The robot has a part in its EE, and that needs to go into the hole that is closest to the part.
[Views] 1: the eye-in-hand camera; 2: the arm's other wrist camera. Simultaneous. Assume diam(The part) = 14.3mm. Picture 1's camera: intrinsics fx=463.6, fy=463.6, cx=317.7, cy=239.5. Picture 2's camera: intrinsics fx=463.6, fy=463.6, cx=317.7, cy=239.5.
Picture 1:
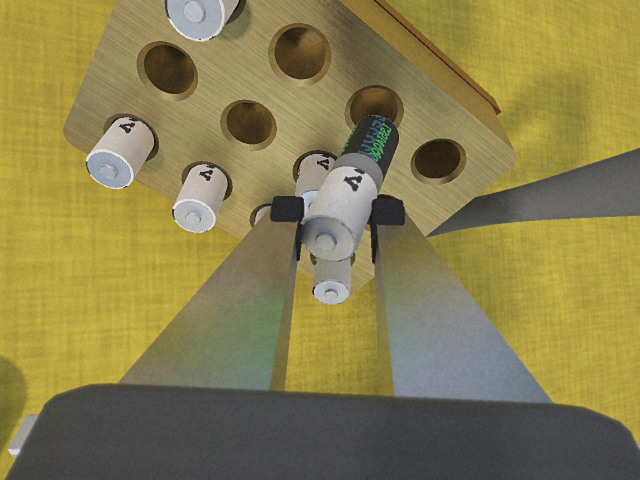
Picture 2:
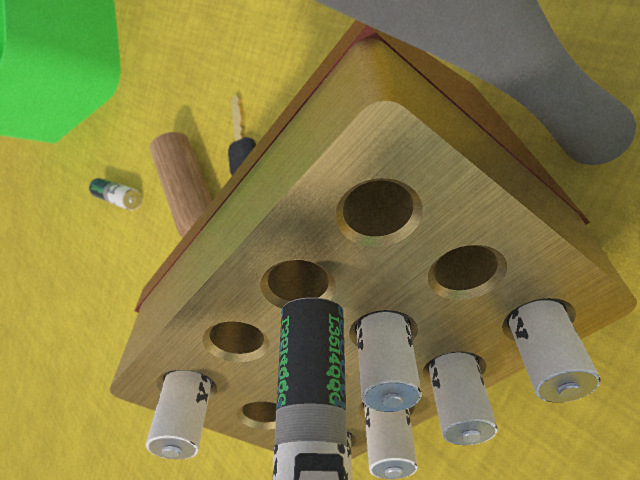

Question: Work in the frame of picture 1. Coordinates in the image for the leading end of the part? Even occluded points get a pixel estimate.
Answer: [376, 136]
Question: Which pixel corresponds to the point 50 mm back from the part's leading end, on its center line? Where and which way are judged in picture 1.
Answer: [326, 239]
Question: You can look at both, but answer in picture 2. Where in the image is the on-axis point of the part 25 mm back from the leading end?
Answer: [311, 423]
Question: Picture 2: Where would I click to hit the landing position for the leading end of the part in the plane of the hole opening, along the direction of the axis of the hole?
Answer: [312, 285]
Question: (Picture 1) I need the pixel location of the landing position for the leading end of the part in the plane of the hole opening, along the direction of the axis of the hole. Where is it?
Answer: [375, 124]
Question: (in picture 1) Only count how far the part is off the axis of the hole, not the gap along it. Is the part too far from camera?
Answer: Yes
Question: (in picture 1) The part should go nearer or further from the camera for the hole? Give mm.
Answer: Nearer, 3.7 mm.
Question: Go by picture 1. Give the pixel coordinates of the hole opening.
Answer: [374, 113]
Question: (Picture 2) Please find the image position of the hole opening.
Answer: [298, 287]
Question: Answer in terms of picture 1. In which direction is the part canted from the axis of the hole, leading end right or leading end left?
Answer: right
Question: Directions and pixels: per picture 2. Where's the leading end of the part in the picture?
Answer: [312, 310]
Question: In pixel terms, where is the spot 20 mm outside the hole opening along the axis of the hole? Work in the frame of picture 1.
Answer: [376, 146]
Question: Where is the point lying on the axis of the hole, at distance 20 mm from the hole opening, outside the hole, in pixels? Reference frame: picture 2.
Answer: [294, 356]
